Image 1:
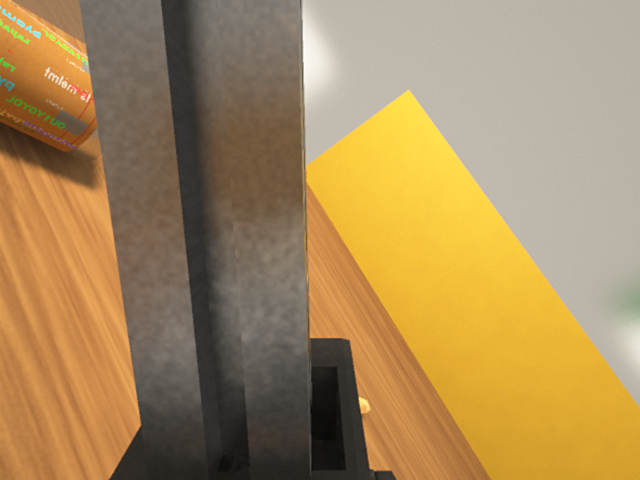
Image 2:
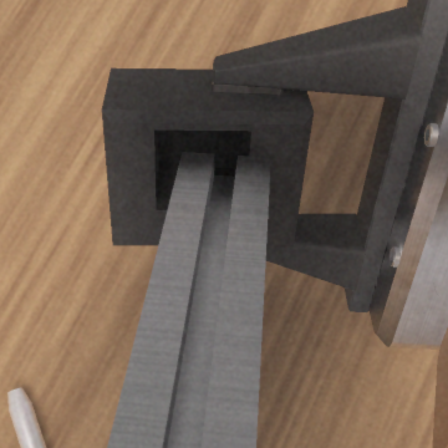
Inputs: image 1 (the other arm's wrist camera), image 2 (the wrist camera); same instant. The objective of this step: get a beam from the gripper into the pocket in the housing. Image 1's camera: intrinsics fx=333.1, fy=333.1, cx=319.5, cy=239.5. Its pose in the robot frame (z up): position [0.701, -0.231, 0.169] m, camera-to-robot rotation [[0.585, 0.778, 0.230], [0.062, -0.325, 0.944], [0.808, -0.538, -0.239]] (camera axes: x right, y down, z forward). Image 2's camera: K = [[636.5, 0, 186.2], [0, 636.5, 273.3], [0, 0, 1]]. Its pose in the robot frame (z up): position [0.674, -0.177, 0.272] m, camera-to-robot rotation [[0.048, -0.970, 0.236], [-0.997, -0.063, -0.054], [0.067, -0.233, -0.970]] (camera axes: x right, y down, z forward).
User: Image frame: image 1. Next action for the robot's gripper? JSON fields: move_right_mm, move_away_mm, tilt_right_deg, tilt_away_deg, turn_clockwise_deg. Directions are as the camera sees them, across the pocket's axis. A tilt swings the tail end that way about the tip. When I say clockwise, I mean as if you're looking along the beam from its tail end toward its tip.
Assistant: {"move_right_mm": 5.3, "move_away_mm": 4.5, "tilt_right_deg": -1, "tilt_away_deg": -7, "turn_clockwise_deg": 1}
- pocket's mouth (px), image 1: [278, 409]
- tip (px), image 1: [246, 430]
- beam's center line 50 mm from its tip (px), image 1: [222, 84]
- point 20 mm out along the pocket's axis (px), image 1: [273, 307]
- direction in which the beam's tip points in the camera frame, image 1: [0.02, 0.98, 0.21]
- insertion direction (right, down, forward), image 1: [0.00, 0.95, 0.33]
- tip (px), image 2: [224, 191]
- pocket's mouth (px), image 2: [201, 172]
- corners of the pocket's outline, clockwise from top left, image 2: [154, 130], [251, 131], [244, 211], [156, 210]
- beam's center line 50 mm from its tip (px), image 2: [201, 349]
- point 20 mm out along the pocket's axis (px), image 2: [203, 223]
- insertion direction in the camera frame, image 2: [0.00, -0.65, 0.76]
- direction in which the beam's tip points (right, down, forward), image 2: [0.13, -0.65, 0.75]
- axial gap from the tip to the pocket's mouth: 1.5 mm
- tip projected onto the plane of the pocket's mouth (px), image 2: [224, 188]
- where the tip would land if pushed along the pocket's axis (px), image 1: [247, 438]
